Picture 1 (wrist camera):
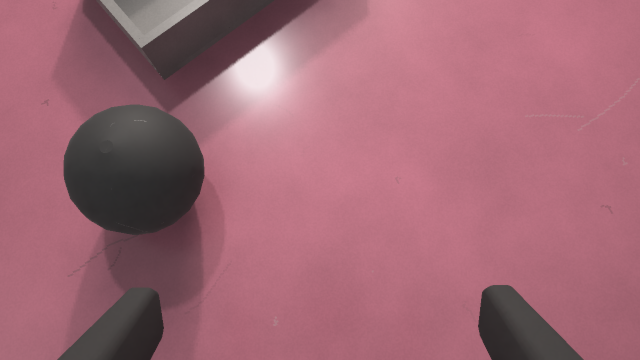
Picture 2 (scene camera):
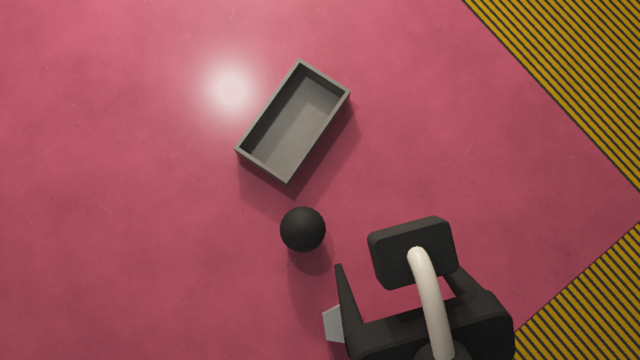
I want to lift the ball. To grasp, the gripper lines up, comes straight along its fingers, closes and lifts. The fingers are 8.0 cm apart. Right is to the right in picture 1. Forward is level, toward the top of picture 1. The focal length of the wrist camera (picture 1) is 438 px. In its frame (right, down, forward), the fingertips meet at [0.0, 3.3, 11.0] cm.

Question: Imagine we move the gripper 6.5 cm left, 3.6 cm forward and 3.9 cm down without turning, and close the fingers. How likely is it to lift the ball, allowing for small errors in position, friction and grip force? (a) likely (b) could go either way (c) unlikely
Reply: b

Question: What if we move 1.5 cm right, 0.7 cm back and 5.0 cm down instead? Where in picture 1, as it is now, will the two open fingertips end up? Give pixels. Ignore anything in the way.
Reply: [252, 332] and [478, 332]
